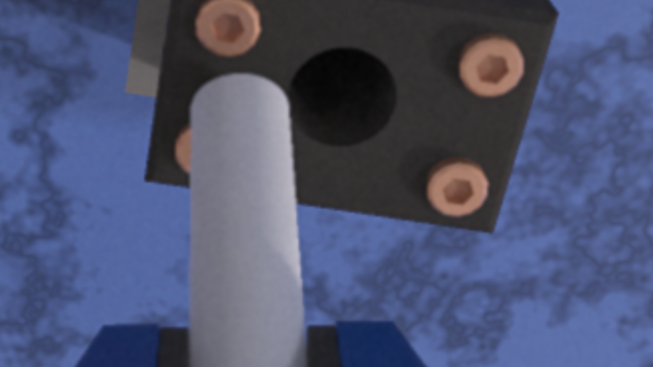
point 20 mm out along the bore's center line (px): [362, 198]
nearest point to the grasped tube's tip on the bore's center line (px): [345, 116]
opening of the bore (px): [342, 97]
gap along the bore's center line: 4.2 mm
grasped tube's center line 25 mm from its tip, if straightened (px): [241, 251]
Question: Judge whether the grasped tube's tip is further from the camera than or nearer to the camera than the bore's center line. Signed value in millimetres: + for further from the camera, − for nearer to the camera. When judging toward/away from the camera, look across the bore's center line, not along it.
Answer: -1.7
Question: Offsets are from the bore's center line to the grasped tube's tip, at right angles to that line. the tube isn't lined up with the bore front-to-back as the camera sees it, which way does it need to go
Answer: back, away from the camera
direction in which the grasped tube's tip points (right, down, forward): [0.00, -0.69, 0.73]
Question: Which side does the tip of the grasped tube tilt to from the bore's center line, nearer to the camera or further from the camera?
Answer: nearer
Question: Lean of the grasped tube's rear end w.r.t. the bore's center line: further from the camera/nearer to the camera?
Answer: further
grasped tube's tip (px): [239, 110]
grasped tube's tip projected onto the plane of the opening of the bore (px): [239, 92]
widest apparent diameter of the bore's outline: 110 px
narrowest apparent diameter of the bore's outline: 99 px
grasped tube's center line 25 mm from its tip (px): [246, 329]
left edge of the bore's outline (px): [287, 103]
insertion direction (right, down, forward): [0.02, -0.43, 0.90]
